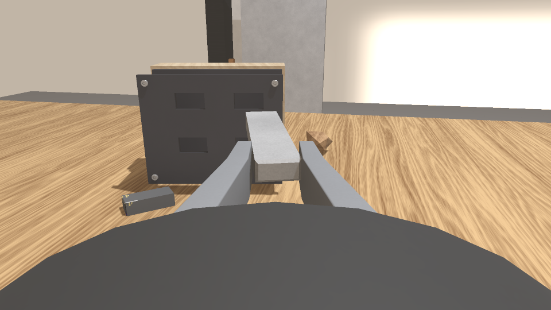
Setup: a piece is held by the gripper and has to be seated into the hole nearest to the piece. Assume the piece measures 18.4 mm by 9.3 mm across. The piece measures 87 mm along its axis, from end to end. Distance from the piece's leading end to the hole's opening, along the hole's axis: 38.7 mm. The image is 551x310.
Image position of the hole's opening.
(248, 101)
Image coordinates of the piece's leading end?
(260, 118)
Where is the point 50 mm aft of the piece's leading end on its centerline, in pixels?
(269, 143)
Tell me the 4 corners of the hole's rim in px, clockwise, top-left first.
(233, 92), (263, 92), (263, 109), (234, 109)
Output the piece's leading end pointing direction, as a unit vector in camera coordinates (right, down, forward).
[-0.12, -0.33, 0.94]
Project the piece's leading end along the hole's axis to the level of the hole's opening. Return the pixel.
(262, 106)
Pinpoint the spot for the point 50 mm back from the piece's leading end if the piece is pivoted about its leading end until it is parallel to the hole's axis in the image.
(257, 142)
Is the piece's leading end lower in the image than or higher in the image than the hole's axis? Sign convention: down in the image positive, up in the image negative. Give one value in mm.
3.5
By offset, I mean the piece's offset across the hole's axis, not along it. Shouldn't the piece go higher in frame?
Yes
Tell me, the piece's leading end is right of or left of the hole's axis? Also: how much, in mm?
Right, 9.9 mm
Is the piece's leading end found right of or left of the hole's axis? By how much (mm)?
Right, 9.9 mm
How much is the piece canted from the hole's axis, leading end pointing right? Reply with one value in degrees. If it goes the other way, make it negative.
-7
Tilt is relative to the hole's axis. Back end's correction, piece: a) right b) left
b
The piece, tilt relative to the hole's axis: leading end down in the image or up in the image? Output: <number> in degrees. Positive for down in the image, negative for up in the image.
-1
